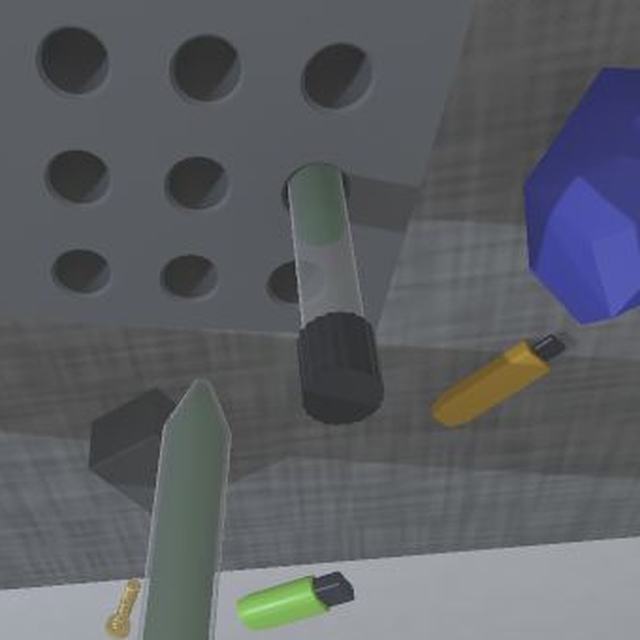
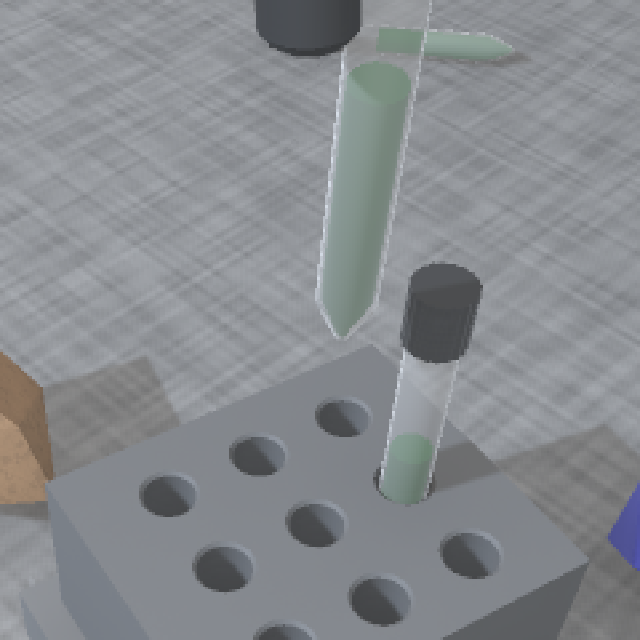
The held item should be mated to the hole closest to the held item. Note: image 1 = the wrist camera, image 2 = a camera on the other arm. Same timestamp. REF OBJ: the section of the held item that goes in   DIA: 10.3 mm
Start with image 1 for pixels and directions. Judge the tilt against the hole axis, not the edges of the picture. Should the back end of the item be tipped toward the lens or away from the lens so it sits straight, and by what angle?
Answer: Toward the lens, 6°
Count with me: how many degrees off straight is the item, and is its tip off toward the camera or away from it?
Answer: 6 degrees, toward the camera.
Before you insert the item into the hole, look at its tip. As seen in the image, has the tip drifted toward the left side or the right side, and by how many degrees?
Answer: The right side, 5 degrees
